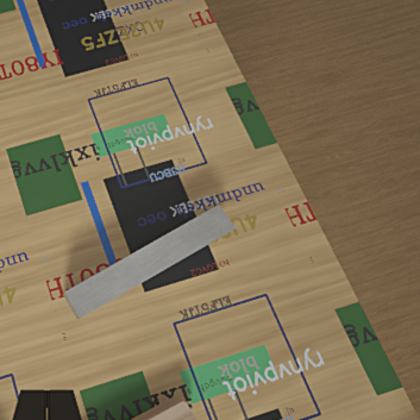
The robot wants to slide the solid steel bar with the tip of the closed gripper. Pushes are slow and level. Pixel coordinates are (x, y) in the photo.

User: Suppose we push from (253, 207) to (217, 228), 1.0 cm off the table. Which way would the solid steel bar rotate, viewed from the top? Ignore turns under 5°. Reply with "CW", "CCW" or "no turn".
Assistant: no turn
